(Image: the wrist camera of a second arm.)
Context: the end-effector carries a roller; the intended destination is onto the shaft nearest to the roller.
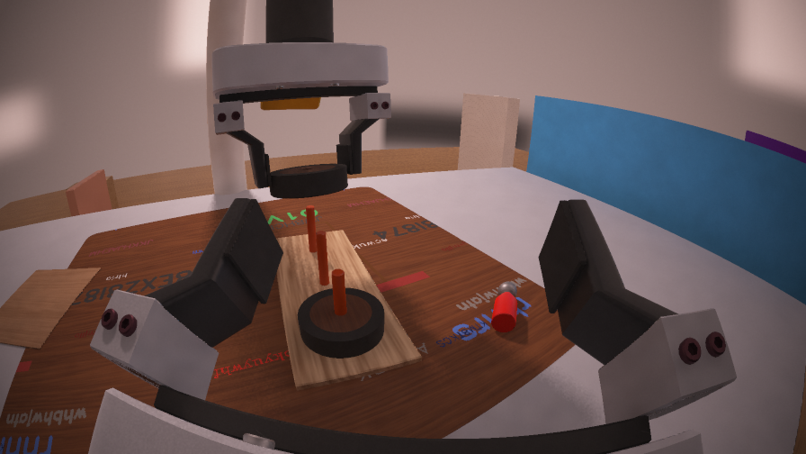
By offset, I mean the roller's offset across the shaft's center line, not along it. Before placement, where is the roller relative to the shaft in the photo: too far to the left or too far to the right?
It's too far to the left.

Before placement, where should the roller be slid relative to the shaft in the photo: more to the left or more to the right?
It should be slid more to the right.

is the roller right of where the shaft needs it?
no

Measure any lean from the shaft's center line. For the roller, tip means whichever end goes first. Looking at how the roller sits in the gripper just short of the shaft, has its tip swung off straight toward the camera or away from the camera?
Its tip has swung 7° toward the camera.

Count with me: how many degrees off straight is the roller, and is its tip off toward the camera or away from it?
7 degrees, toward the camera.

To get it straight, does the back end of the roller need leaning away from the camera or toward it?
Toward the camera

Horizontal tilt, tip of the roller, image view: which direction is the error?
Right

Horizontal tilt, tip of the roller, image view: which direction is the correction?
Left
